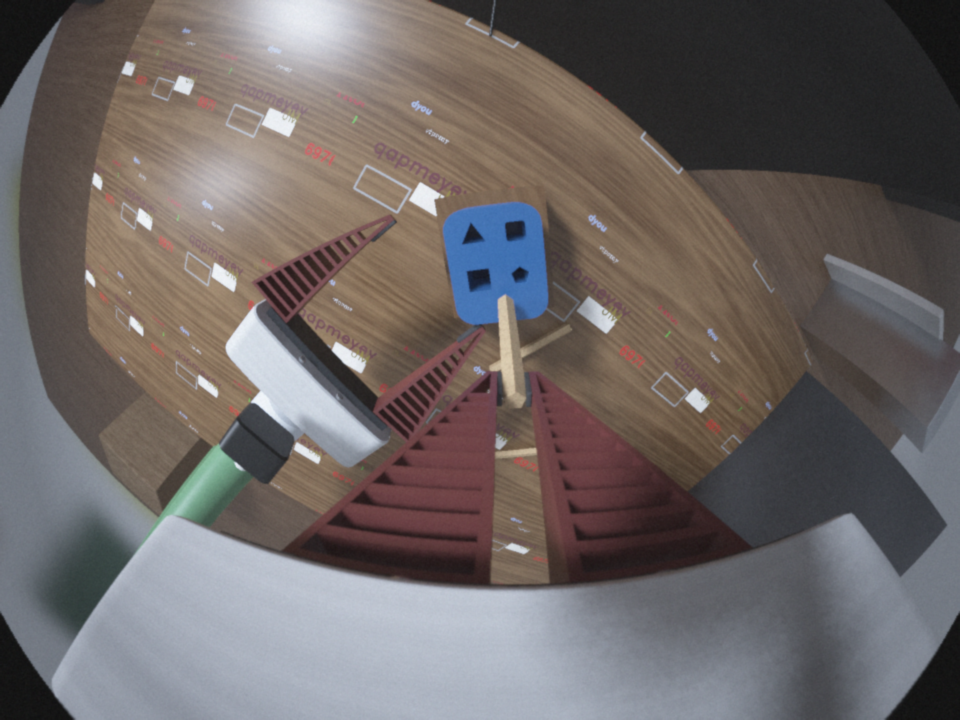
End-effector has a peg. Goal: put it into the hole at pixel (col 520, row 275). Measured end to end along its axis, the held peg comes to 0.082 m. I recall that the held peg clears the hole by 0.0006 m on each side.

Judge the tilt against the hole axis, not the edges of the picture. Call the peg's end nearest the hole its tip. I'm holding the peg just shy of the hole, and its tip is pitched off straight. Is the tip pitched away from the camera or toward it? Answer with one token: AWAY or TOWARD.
TOWARD
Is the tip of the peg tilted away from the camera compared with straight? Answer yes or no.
no
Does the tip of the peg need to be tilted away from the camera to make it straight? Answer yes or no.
yes
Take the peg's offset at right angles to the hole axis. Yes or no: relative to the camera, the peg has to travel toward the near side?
Yes
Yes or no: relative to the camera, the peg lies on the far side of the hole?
Yes
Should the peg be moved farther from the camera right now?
No
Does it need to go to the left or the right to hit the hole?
right
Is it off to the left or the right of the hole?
left
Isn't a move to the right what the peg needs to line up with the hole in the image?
Yes
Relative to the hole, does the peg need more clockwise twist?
No.
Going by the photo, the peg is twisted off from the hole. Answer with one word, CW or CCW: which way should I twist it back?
CCW
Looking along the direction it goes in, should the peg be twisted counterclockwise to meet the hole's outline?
Yes.
